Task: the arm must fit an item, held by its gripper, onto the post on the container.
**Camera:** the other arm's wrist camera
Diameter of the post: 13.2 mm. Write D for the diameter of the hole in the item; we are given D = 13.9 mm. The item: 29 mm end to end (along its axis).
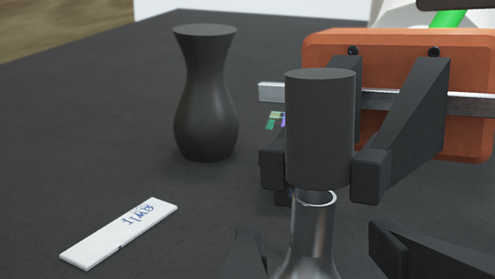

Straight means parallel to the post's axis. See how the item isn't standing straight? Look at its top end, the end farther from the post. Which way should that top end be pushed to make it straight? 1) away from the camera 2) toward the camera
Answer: 2

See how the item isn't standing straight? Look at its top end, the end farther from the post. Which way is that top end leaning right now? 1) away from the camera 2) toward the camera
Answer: 1

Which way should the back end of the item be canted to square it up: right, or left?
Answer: It should be canted right.

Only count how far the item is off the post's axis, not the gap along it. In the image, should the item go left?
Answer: Yes

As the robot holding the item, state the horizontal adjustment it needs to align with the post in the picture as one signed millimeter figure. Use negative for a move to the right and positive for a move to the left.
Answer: +1 mm

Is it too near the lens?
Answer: Yes
